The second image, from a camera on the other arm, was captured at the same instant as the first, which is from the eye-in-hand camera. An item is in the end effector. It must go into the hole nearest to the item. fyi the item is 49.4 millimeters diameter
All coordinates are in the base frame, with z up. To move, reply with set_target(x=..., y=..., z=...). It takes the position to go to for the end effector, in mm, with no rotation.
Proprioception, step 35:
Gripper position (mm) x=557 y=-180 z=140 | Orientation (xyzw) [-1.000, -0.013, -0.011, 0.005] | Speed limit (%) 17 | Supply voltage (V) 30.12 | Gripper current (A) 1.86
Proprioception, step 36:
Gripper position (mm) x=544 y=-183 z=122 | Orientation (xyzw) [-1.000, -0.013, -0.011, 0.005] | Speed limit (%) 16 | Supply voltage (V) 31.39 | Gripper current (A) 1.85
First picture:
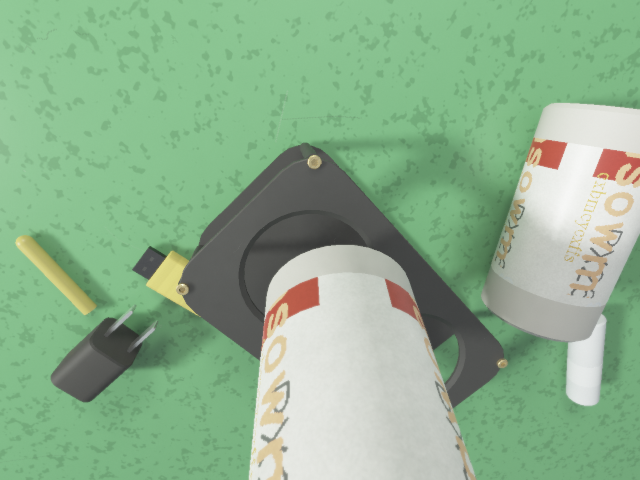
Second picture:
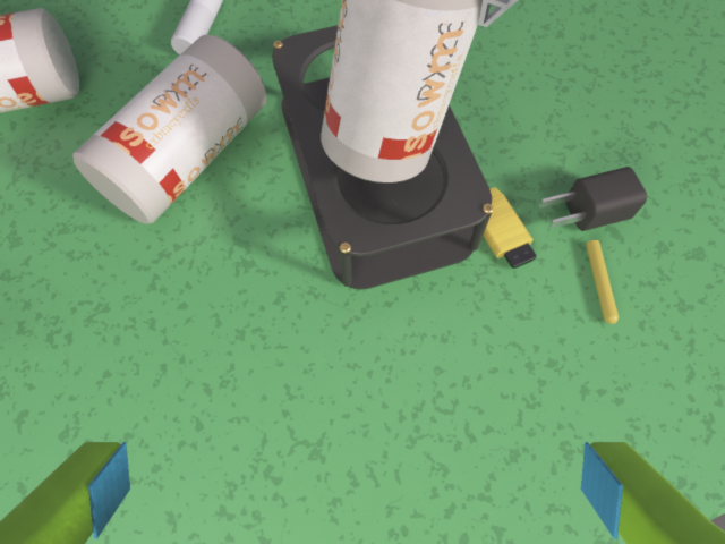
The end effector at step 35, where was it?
x=557 y=-180 z=140
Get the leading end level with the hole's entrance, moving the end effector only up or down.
set_target(x=544, y=-183, z=105)
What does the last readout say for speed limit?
16%
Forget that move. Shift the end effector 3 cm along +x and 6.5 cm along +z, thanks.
set_target(x=574, y=-183, z=187)
